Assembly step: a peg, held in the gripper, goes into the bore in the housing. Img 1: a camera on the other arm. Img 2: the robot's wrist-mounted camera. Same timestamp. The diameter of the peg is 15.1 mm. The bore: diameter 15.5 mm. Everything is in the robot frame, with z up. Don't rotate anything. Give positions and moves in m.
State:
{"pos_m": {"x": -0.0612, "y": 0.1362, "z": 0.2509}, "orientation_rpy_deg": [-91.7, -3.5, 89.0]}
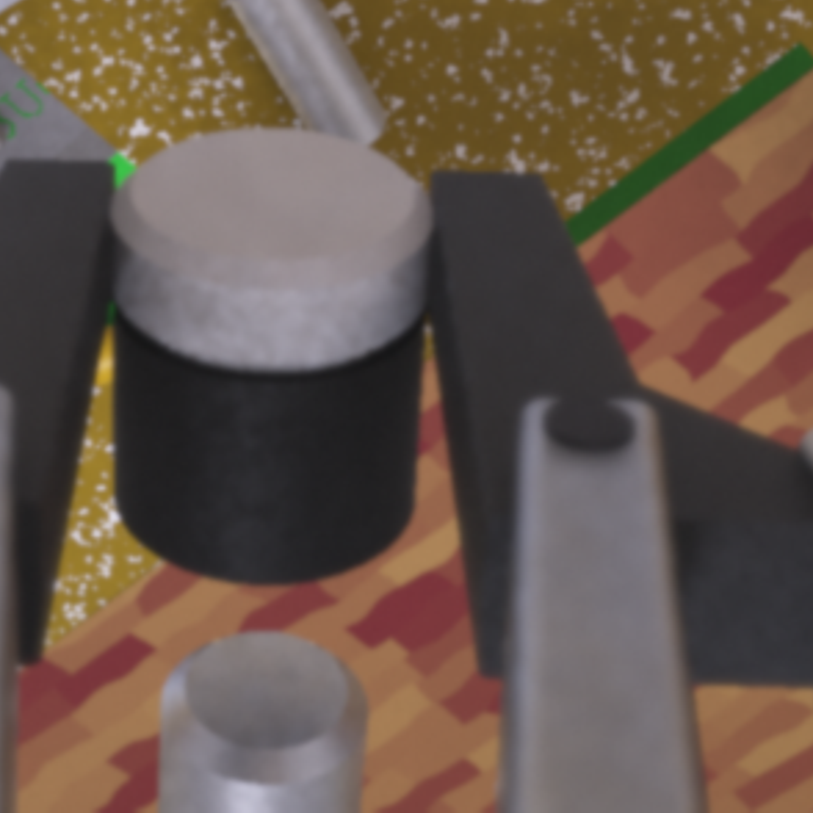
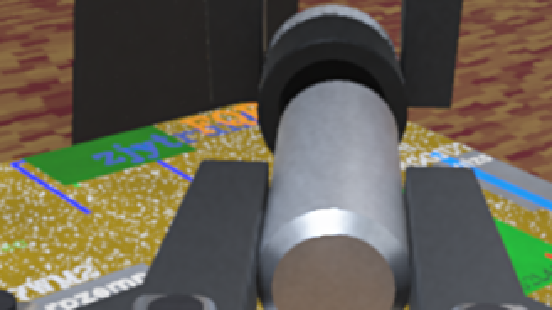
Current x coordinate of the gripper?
-0.0612

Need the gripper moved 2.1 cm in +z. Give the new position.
{"x": -0.0612, "y": 0.1362, "z": 0.2719}
